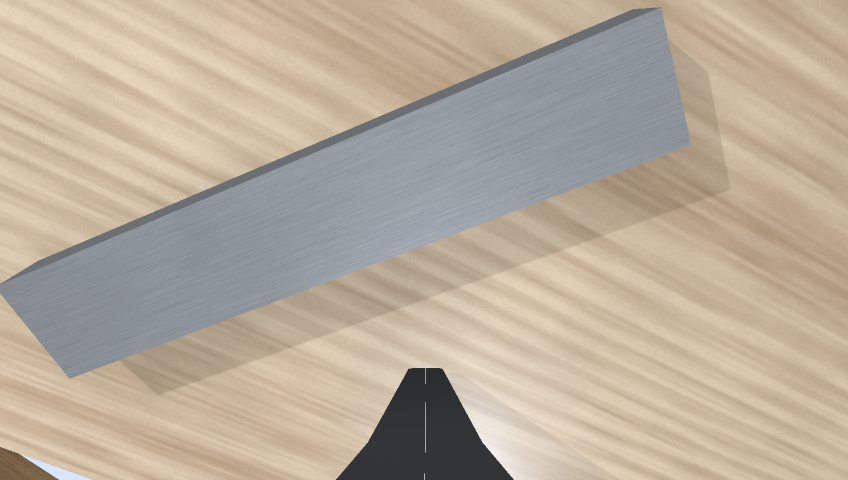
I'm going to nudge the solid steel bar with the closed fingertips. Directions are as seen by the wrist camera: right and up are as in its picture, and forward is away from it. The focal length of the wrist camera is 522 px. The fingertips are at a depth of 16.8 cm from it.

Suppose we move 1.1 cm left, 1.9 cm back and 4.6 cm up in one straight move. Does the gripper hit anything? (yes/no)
yes

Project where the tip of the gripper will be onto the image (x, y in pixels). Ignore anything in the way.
(387, 230)
